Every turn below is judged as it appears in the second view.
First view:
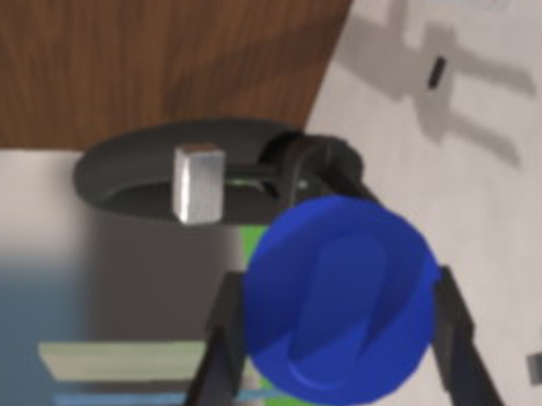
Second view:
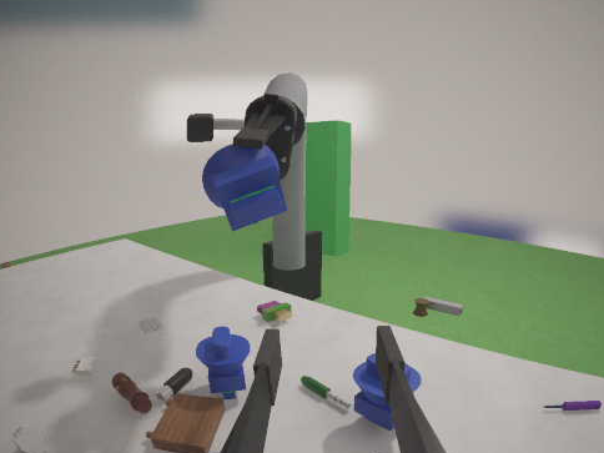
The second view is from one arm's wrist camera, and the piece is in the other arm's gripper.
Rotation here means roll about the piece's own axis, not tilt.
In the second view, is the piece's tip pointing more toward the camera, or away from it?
Toward
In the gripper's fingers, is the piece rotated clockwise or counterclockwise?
Counterclockwise
